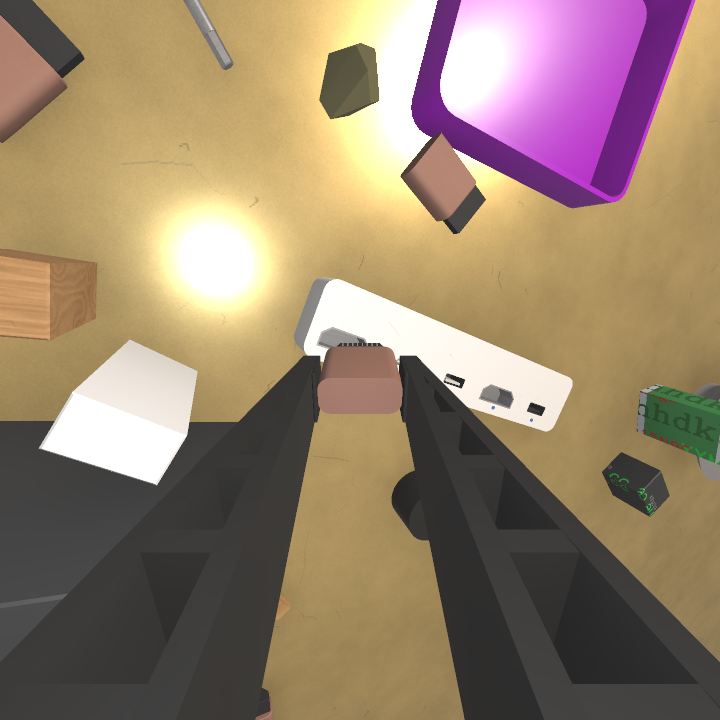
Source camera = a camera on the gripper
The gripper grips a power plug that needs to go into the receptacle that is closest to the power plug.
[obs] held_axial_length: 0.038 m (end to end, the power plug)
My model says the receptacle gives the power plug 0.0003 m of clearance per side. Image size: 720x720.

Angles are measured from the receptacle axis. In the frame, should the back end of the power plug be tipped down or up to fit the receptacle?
up
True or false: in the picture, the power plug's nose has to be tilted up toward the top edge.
False
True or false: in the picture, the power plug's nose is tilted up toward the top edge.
True
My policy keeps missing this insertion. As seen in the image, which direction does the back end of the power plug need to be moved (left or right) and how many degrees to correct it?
Right, 21 degrees
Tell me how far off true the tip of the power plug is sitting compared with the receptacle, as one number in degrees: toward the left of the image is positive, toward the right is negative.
-21°
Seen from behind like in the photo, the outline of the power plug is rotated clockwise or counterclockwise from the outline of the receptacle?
counterclockwise
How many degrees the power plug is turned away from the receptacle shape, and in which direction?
24° counterclockwise
